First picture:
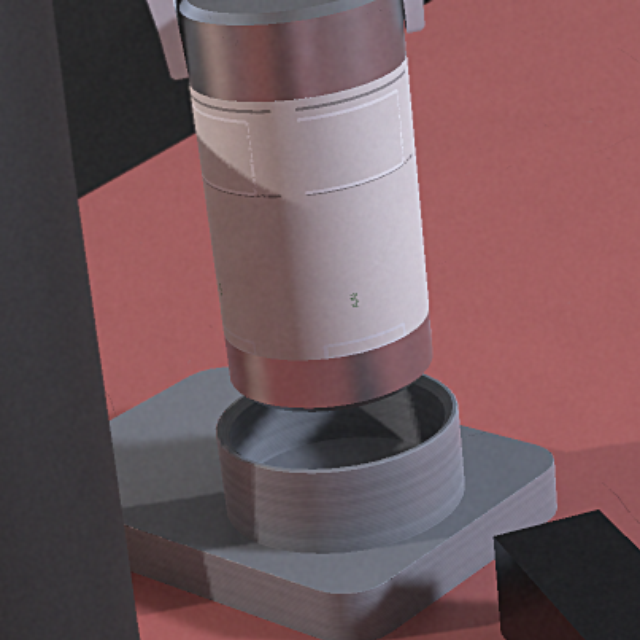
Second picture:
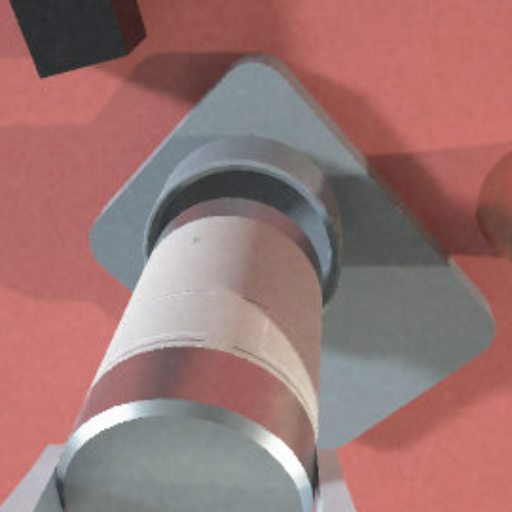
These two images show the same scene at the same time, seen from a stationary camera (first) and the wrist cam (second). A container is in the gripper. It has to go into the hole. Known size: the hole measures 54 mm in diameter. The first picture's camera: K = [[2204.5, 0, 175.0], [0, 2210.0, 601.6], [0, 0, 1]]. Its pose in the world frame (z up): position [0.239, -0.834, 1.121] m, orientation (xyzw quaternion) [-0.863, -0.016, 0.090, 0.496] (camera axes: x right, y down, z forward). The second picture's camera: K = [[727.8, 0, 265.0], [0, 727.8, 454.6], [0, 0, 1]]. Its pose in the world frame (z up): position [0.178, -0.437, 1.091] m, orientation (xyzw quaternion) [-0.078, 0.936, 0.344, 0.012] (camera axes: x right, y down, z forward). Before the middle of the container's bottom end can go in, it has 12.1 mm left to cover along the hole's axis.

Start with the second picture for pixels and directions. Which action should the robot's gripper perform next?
It's lined up and straight, so guide it straight in.
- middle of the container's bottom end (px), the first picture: (331, 371)
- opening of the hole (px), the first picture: (335, 415)
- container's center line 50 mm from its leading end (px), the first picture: (309, 176)
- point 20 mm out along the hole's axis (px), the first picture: (327, 341)
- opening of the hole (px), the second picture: (241, 262)
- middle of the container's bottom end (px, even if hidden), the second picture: (236, 280)
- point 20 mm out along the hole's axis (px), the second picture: (234, 293)
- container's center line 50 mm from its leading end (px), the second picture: (214, 377)
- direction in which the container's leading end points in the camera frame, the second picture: [0.08, -0.65, 0.76]
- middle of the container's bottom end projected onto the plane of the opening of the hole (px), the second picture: (241, 261)
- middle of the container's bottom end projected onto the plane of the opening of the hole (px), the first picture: (336, 415)
